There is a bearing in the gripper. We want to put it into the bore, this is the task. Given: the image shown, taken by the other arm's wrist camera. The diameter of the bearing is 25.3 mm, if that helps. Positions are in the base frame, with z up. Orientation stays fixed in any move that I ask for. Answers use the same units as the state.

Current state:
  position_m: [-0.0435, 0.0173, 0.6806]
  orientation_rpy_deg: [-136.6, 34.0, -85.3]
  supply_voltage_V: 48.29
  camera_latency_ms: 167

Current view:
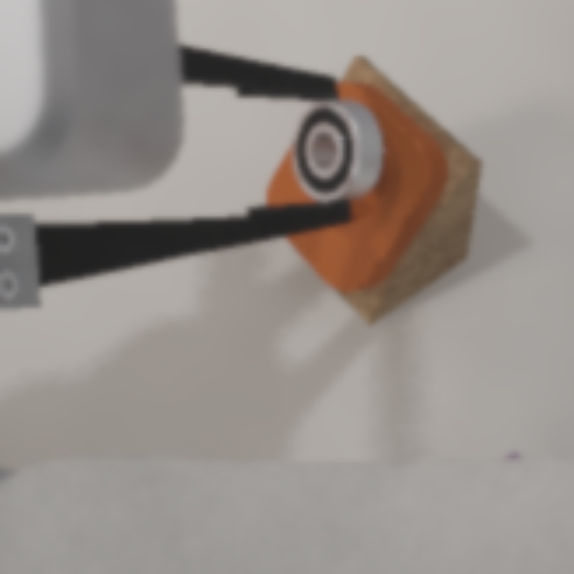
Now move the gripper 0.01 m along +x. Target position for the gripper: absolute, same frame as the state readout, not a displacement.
[-0.0335, 0.0173, 0.6806]
